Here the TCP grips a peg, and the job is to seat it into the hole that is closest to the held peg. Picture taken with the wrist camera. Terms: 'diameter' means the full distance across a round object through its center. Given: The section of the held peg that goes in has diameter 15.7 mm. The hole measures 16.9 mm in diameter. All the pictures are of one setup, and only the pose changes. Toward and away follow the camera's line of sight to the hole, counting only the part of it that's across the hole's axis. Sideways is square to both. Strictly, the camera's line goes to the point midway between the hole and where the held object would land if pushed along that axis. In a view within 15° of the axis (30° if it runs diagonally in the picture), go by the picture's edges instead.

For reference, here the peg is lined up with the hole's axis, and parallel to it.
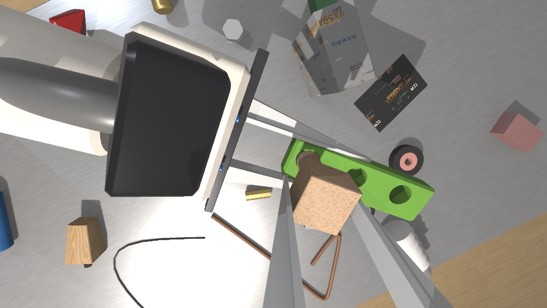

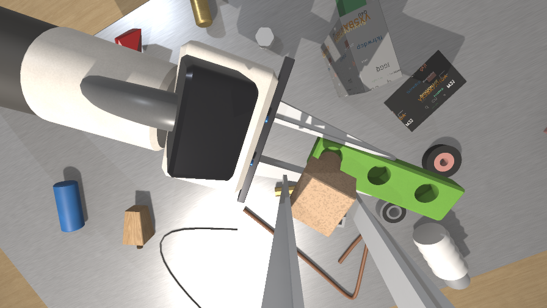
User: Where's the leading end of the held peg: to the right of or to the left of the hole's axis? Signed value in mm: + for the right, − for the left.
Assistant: -2.2
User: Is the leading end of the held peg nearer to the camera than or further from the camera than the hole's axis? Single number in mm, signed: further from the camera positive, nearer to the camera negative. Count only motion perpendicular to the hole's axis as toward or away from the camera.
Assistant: -3.0
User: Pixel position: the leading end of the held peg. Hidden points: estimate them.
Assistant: (329,162)

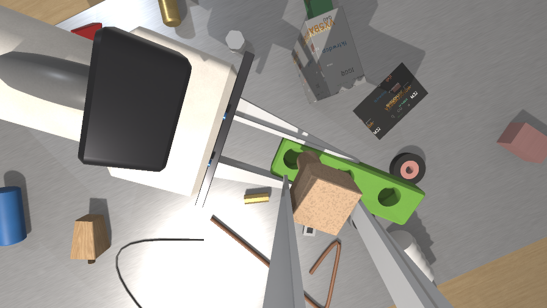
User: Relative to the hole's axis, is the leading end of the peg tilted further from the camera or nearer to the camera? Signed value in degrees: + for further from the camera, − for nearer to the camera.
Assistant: -3.9
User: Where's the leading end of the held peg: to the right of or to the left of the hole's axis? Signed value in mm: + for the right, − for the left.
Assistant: 8.9
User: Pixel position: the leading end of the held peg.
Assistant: (307,161)

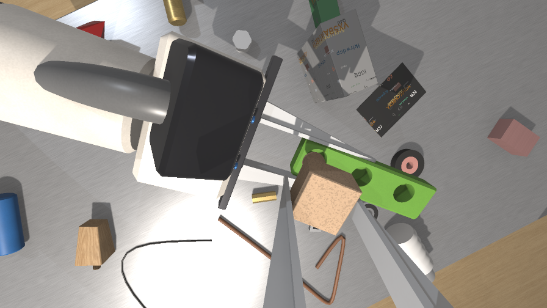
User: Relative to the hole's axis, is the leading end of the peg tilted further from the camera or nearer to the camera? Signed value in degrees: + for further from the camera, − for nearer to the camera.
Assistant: 2.5
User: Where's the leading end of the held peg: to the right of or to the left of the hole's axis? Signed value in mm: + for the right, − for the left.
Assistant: -2.6
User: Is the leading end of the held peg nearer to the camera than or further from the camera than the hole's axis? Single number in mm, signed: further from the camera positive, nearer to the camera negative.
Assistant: -3.6
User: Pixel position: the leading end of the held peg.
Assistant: (313,162)

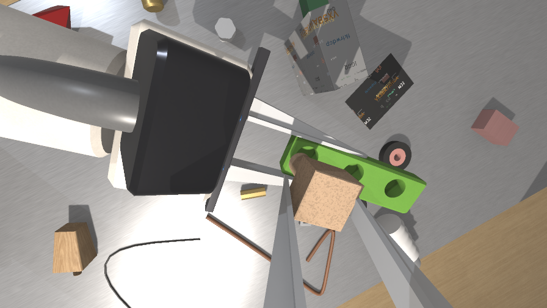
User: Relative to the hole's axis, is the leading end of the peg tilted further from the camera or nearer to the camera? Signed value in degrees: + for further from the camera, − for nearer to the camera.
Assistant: 2.0
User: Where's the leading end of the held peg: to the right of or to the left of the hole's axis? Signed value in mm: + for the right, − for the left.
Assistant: -6.5
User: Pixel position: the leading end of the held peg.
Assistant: (299,163)
